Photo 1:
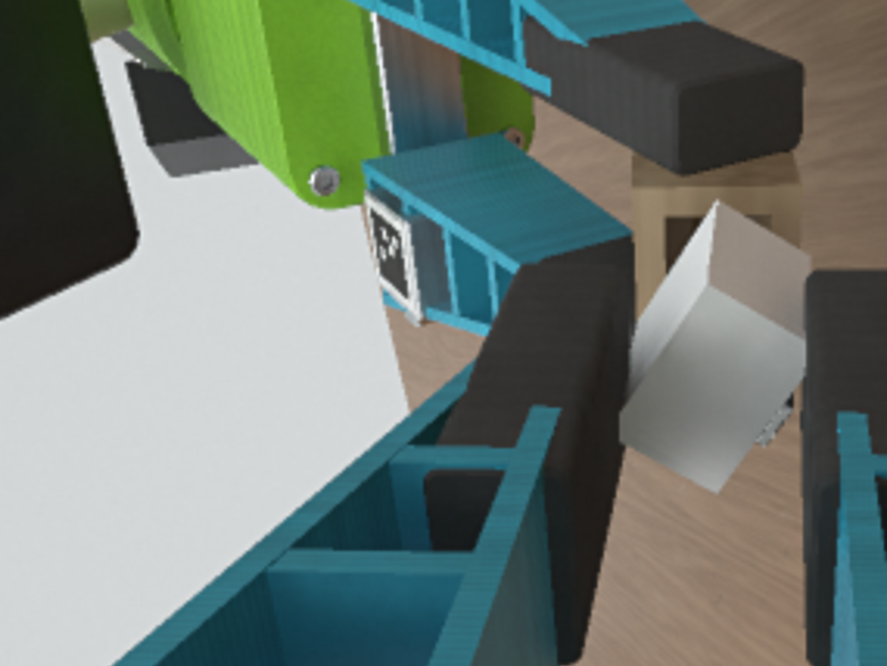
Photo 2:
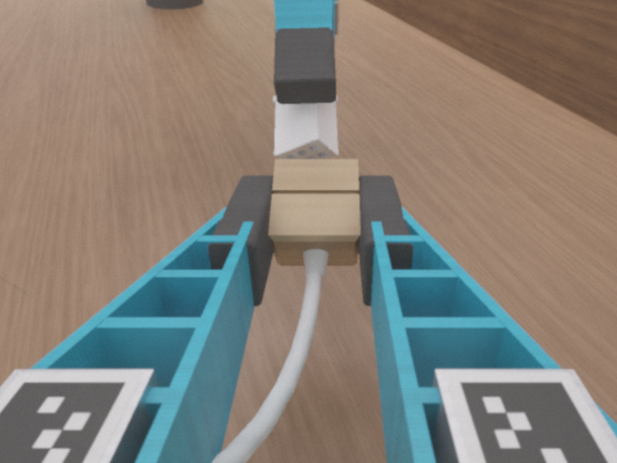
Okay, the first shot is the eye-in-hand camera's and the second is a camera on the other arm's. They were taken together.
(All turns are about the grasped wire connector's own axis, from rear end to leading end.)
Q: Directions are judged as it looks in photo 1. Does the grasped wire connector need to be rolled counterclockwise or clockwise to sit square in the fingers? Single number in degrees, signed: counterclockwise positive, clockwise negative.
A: 31.7
